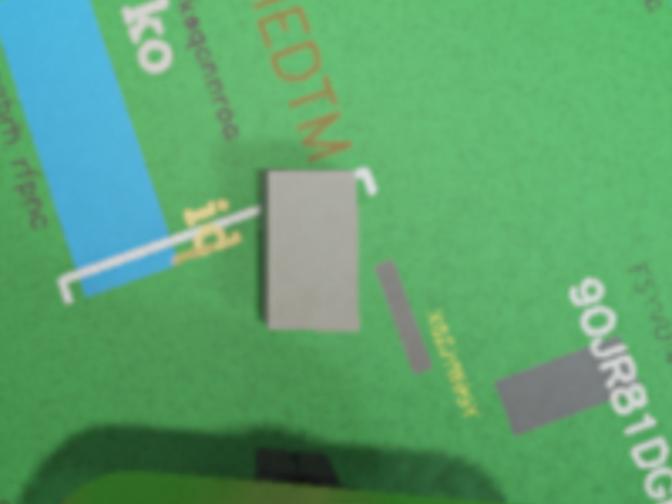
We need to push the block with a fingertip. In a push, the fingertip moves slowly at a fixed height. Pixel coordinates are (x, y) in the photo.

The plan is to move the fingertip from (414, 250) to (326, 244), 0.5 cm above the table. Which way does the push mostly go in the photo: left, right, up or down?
left

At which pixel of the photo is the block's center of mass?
(307, 245)

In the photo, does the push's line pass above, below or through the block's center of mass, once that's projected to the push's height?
Through it

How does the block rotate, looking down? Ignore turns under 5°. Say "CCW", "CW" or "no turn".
no turn
